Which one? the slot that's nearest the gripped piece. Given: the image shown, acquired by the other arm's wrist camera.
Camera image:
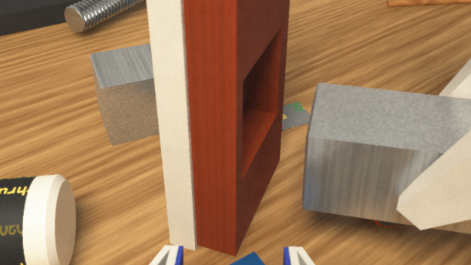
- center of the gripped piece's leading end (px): (309, 143)
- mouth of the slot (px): (262, 100)
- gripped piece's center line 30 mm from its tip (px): (403, 155)
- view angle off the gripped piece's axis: 87 degrees
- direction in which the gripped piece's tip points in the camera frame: [-0.98, -0.11, 0.14]
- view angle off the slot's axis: 76 degrees
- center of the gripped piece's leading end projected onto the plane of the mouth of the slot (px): (261, 132)
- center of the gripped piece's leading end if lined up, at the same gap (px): (312, 111)
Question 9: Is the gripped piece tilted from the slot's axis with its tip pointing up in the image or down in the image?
down
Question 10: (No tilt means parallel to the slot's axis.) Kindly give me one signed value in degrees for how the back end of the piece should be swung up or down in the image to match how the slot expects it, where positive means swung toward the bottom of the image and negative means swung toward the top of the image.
+6°
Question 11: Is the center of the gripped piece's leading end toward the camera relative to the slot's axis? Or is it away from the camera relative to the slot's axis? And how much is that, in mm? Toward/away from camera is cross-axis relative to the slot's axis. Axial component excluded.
away, 8.2 mm
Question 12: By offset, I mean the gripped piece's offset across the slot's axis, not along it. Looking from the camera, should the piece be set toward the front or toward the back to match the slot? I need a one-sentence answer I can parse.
It should be set toward the front.
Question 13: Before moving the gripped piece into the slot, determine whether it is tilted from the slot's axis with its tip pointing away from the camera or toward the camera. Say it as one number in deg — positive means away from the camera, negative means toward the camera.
-5
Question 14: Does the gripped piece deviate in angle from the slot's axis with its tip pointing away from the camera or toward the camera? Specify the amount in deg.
toward, 5 degrees
